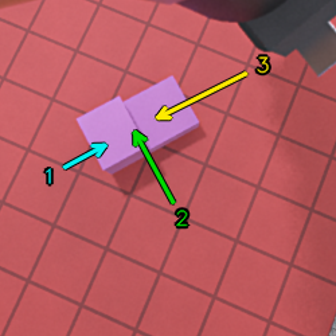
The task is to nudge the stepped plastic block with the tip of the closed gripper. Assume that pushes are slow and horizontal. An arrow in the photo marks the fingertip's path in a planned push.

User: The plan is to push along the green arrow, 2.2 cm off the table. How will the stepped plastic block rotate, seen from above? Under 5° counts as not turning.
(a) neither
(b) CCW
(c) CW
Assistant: a
